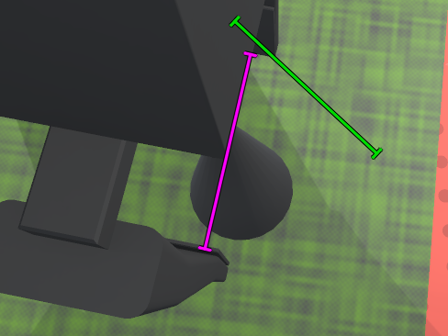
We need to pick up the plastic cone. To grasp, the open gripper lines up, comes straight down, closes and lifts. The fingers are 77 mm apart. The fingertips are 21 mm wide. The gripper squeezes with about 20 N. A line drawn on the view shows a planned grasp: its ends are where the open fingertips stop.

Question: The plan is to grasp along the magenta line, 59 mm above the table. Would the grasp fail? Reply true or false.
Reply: false
